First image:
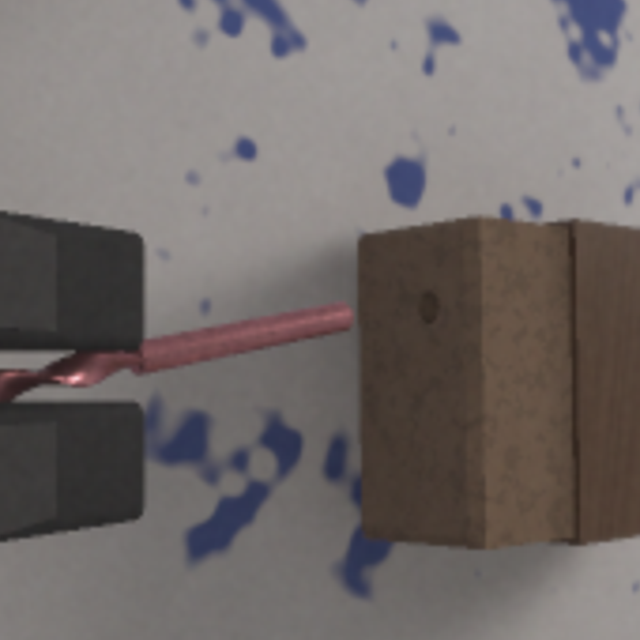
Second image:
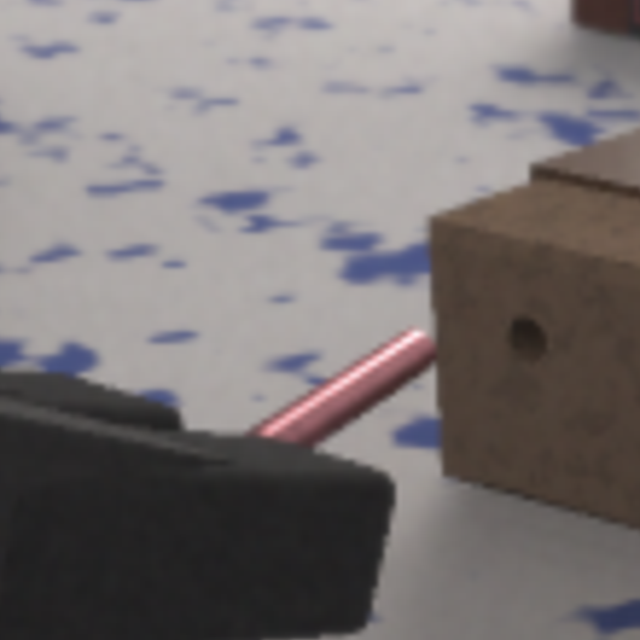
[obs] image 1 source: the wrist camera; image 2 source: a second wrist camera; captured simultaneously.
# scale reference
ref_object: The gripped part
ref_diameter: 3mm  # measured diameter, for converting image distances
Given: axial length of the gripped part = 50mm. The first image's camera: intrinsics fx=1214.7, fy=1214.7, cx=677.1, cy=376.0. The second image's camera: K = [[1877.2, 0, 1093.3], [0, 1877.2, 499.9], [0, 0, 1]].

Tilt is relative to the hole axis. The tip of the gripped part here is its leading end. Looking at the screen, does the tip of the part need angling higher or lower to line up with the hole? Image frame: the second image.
Lower
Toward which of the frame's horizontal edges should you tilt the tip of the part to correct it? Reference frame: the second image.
Toward the bottom edge
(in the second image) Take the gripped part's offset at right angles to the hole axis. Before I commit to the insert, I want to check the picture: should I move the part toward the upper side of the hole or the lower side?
Move it toward the lower side in the picture.
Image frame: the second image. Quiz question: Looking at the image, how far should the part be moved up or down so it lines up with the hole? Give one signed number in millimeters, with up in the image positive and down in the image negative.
-2.5 mm
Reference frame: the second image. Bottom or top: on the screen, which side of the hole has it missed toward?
top
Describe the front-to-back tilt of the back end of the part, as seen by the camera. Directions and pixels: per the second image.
Leaning toward the camera
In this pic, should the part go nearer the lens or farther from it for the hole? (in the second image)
Farther
